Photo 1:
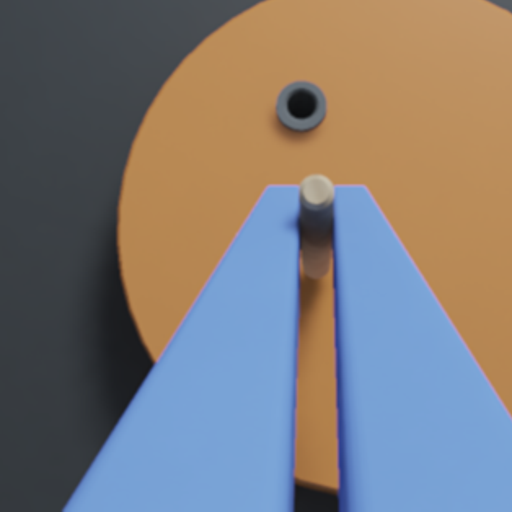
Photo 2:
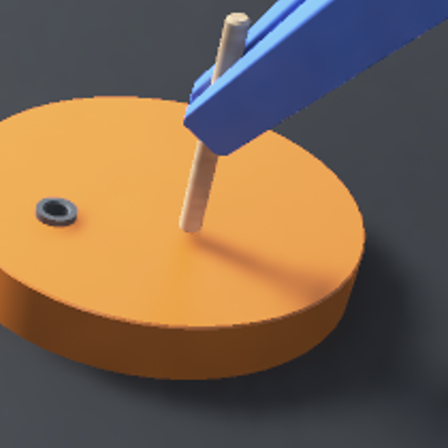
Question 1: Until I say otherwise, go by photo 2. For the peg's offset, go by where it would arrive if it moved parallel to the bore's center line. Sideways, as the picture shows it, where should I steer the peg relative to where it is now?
Further left
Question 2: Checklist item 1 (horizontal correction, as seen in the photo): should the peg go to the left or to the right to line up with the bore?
Left
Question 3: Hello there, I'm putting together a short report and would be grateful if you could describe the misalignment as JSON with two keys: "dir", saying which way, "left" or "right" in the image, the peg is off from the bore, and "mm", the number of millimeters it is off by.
{"dir": "right", "mm": 26}
